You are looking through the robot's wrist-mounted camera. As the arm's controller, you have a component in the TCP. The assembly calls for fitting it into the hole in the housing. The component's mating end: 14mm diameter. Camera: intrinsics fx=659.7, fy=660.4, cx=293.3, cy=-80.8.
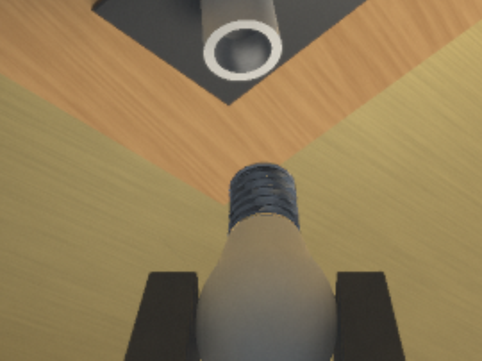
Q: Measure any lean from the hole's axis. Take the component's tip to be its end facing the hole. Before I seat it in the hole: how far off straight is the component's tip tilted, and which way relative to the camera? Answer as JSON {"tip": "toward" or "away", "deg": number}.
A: {"tip": "away", "deg": 7}

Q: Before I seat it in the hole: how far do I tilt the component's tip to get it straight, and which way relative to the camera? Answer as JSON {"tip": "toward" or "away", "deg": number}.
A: {"tip": "toward", "deg": 7}

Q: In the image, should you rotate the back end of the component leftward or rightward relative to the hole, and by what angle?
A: Rightward, 4°

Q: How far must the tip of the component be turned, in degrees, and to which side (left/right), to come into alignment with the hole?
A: 4 degrees, left

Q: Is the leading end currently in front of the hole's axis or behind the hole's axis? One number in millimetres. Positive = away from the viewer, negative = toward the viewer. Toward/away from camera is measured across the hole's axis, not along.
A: 0
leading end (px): (262, 185)
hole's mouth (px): (243, 51)
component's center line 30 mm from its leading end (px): (267, 324)
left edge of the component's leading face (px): (230, 189)
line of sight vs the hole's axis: 41 degrees
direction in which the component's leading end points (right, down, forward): [-0.07, -0.39, 0.92]

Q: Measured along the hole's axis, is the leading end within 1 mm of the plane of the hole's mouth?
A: no
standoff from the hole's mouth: 42 mm
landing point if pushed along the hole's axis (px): (244, 50)
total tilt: 8 degrees
